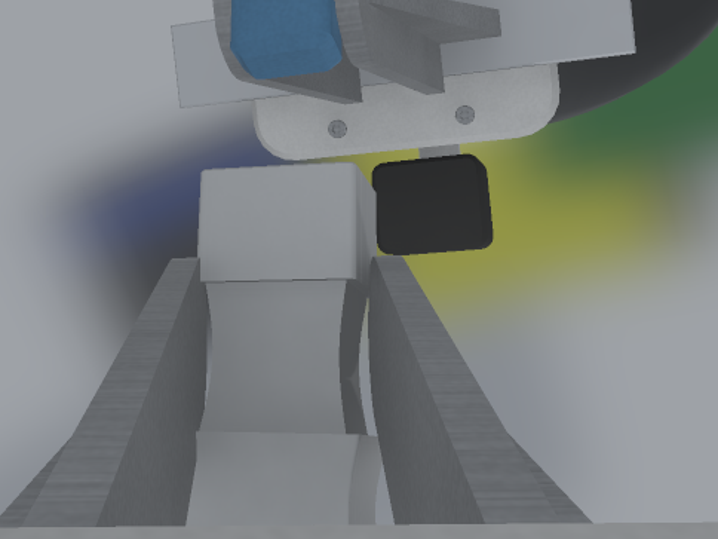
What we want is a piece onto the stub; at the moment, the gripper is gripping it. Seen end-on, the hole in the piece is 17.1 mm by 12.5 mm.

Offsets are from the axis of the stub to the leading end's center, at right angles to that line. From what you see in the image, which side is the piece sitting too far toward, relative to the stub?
The right
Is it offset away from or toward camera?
Toward
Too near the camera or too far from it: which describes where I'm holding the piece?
Too near the camera.
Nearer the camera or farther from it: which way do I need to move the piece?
Farther from it.
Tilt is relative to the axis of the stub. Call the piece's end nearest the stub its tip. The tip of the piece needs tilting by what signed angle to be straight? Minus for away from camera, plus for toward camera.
-6°
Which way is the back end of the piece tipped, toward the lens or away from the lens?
Away from the lens
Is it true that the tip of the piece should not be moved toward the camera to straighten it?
Yes
